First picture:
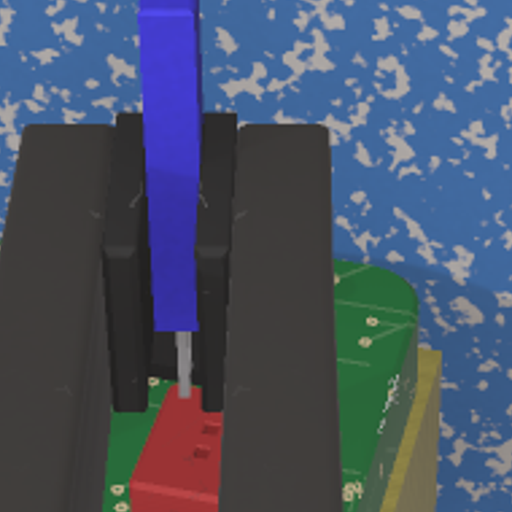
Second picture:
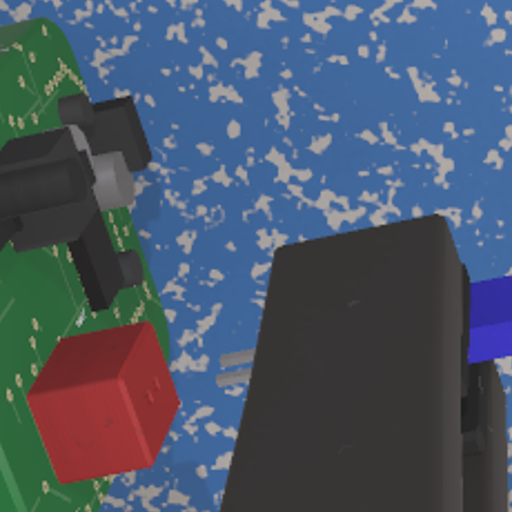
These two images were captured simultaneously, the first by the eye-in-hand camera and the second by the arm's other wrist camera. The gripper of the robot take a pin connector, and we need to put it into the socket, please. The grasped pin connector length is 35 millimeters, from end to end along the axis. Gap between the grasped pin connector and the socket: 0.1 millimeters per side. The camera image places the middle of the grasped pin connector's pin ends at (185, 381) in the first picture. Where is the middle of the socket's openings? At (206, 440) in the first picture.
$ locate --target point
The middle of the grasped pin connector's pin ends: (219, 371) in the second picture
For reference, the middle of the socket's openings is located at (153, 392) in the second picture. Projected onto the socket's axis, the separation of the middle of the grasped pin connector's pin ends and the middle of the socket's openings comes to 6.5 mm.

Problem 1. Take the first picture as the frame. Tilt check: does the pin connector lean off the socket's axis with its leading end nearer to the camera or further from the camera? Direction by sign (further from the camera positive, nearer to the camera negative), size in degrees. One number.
0

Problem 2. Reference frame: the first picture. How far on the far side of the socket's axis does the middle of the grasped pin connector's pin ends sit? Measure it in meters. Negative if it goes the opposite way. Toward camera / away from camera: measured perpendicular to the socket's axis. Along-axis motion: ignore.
-0.0004

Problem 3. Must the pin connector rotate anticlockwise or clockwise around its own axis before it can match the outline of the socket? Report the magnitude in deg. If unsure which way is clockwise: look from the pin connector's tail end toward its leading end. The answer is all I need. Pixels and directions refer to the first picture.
14 degrees clockwise
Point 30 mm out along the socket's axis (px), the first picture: (192, 118)
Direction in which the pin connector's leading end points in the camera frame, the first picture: [0.00, 0.78, 0.62]
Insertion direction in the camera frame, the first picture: [0.00, 0.79, 0.62]
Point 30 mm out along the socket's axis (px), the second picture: (493, 325)
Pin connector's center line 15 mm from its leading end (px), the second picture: (390, 338)
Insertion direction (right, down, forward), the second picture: [-0.97, 0.19, 0.15]
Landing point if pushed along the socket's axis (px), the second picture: (146, 385)
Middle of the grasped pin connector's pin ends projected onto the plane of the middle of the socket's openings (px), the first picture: (188, 445)
